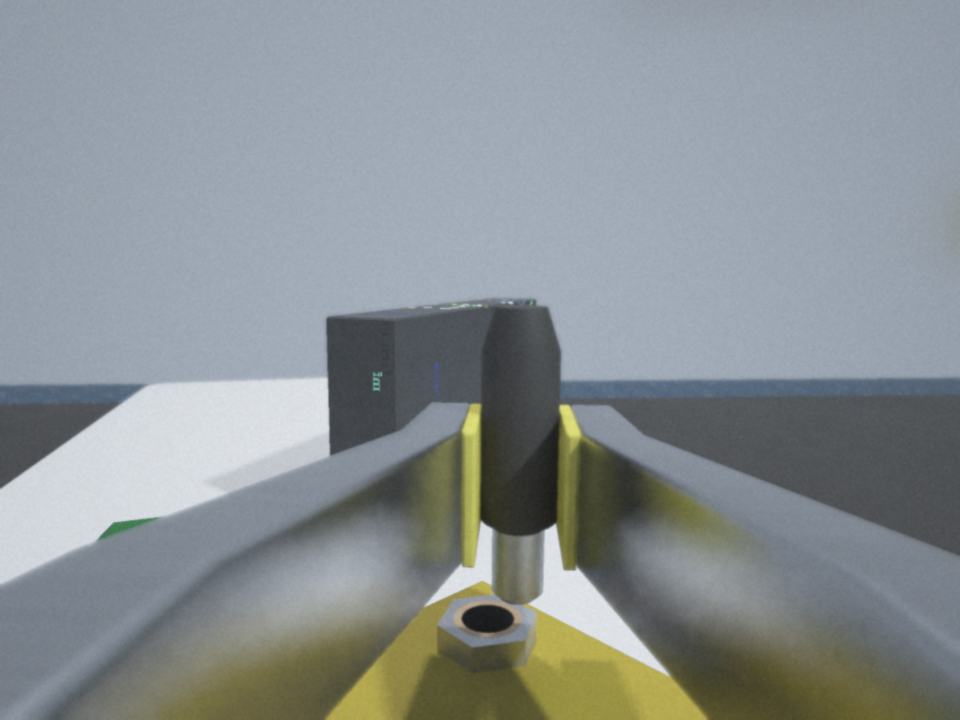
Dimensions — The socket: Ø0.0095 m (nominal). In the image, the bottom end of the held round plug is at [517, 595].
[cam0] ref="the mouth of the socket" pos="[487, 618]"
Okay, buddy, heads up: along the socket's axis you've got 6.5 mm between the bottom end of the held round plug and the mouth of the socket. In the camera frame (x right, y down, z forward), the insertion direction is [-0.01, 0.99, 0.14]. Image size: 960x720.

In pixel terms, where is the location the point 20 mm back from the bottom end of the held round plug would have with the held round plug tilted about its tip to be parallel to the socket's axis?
[519, 482]
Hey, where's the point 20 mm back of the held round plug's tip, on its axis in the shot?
[519, 483]
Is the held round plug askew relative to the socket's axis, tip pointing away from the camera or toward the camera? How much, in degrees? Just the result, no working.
1° away
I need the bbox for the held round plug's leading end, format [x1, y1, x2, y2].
[499, 586, 535, 605]
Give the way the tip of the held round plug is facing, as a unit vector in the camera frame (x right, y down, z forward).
[-0.01, 0.99, 0.15]
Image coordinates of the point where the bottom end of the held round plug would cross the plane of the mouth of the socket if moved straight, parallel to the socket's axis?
[516, 631]
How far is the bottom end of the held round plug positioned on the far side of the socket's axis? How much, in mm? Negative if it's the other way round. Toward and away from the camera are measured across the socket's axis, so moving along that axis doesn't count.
-4
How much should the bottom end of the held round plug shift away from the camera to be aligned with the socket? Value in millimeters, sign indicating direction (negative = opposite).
+4
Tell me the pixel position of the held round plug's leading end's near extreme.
[517, 605]
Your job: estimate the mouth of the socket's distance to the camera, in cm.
12.3 cm
